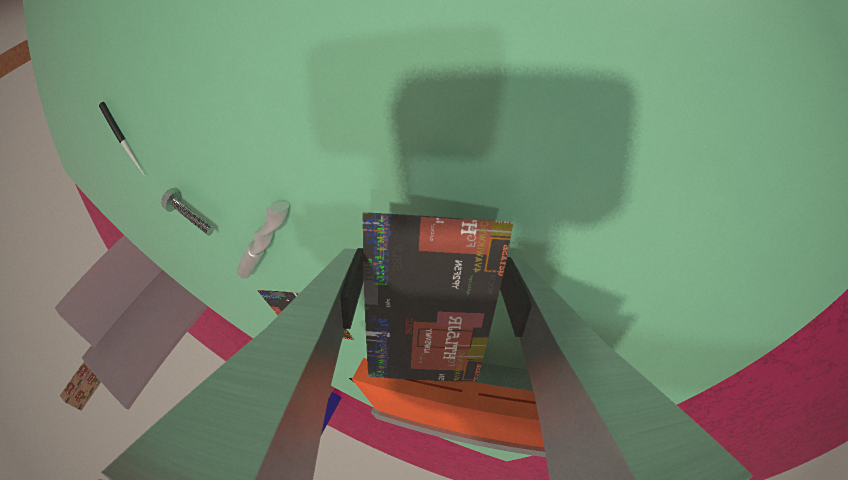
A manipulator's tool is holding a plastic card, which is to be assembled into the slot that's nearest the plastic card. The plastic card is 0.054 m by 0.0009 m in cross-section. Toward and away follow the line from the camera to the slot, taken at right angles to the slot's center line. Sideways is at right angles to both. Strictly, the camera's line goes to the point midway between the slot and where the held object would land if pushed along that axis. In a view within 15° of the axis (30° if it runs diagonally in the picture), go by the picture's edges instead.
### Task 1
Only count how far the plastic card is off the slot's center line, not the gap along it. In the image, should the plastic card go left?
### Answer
Yes
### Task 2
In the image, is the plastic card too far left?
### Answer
No
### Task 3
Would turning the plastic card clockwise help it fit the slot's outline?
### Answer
Yes.
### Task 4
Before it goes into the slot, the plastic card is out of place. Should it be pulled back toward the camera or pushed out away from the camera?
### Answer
Pushed out
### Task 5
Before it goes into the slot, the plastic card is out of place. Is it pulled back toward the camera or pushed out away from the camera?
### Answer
Pulled back
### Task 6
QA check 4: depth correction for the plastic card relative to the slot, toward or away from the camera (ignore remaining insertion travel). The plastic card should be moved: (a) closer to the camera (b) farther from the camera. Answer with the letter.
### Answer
b
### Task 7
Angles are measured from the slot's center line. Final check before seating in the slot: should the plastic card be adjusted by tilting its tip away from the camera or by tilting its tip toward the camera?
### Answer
It should be adjusted by tilting its tip 4° away from the camera.
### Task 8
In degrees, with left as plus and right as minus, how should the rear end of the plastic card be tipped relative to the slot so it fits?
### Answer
+19°
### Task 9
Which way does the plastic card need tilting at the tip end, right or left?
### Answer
Right
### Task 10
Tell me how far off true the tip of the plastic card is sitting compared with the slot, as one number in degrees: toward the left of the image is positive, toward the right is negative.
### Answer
19°
